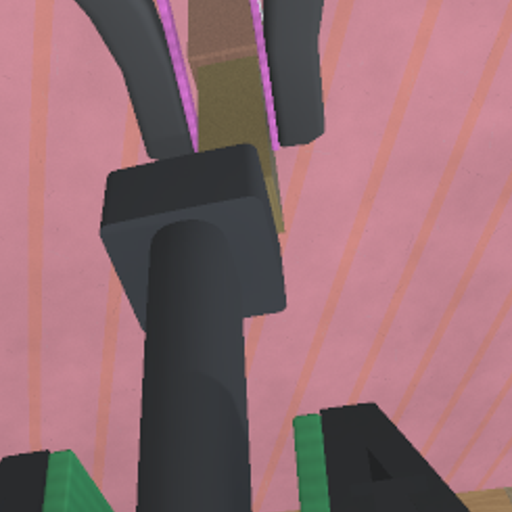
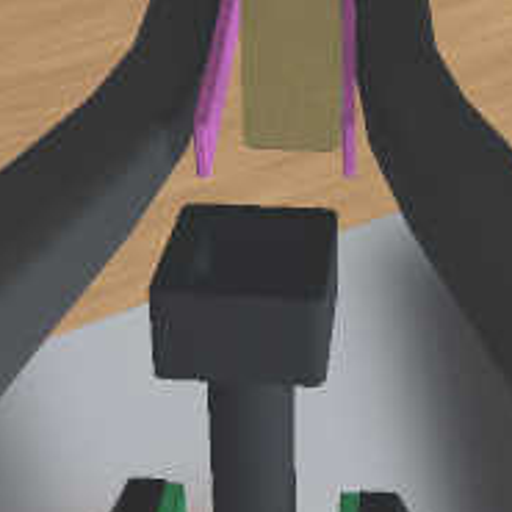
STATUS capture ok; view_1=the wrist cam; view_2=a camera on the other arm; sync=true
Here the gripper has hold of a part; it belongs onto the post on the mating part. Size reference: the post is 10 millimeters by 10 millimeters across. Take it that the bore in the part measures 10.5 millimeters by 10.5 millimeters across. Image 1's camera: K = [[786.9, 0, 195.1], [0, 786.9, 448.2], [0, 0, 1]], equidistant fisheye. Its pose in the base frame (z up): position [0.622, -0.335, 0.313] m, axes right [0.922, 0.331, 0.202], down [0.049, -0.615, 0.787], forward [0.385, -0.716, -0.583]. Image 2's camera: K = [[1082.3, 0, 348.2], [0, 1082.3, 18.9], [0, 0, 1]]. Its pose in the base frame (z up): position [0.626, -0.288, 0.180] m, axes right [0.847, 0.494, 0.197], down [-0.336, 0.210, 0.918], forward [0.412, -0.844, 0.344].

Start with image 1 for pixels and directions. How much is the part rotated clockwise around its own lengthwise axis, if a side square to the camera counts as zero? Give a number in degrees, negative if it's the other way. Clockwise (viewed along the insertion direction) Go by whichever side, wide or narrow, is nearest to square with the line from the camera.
-14
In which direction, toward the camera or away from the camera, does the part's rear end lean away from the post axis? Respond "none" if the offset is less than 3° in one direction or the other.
none
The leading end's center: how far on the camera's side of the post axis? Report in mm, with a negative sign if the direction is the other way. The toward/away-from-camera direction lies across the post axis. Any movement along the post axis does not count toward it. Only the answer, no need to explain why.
7.9
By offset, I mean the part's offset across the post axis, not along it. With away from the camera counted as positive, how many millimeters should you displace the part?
7.9 mm
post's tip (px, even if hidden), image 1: [242, 216]
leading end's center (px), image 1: [197, 213]
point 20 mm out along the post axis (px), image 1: [249, 323]
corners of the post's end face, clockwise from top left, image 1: [206, 199], [266, 187], [277, 232], [220, 243]
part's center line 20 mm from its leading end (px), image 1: [197, 335]
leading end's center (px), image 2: [248, 247]
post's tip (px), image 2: [296, 133]
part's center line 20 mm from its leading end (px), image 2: [253, 403]
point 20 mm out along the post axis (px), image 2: [298, 289]
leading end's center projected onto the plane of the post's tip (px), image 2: [246, 171]
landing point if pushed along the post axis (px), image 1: [197, 170]
